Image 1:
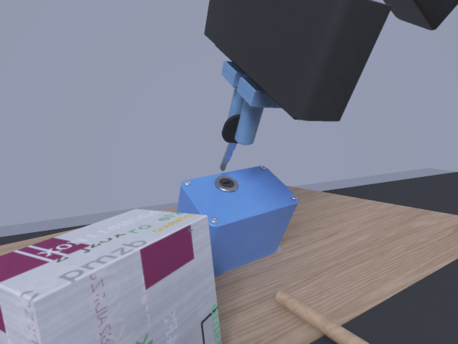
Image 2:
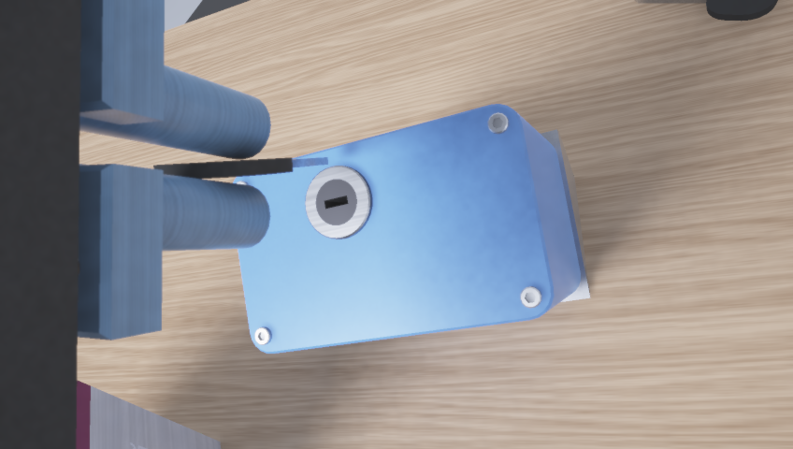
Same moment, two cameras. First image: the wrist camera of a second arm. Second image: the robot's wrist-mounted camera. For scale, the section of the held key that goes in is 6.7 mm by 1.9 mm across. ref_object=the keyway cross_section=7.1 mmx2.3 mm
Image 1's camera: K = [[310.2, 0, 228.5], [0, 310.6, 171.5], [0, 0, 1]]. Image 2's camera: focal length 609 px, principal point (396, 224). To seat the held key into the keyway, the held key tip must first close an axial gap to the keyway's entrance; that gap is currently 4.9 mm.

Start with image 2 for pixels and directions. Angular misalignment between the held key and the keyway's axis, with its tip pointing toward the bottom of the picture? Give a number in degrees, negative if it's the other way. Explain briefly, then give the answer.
Tip at (324, 160)
50 mm back along its center line: (203, 170)
If it were straight, that would be at (194, 131)
The difference has a component of 37.1 px toward the bottom of the picture
At about 5.27 px/mm, that's 37.1 / 5.27 = 7.0 mm
Its tail end leans asin(7.0 / 50) = 8° that way, so its tip points toward the top of the picture
Answer: -8
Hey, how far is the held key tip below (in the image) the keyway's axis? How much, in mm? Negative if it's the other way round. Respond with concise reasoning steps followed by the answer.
Tip at (324, 160), keyway at (336, 202)
Gap along the axis ≈ 4.9 mm
Pushed straight in, it lands at (333, 163)
Its miss has a component of 38.3 px toward the top of the picture
Scale that way ≈ 3.67 px/mm
Offset = 38.3 / 3.67 = 10.4 mm
Answer: -10.4
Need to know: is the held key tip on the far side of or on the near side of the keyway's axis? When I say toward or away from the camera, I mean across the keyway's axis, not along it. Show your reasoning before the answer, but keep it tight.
Image 2: tip at (324, 160), keyway at (336, 202)
Image 1: tip at (222, 170), keyway at (226, 182)
Let g be the gap along the axis, d the offset away from image 2's camera, and s the offset downward in image 2
s ≈ -10.4 mm
In image 2 it looks 4.2 mm out along the axis: 0.48 g + 0.88 d + 0.06 s = 4.2
In image 1 it looks 9.2 mm out along the axis: 0.81 g - 0.2 d - 0.55 s = 9.2
Solving: g = 5.0 mm, d = 2.8 mm
Answer: far side
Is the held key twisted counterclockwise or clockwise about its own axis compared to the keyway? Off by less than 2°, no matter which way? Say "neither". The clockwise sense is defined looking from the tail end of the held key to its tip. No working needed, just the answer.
clockwise
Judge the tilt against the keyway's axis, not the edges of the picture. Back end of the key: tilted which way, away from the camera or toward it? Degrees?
Toward the camera, 3°
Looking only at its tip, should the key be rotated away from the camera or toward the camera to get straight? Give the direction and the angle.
Toward the camera, 3°
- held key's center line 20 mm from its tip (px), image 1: (229, 152)
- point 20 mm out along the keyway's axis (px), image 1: (232, 162)
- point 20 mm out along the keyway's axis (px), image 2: (296, 198)
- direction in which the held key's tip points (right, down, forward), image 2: [0.35, -0.13, 0.93]
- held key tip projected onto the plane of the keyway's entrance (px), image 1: (221, 175)
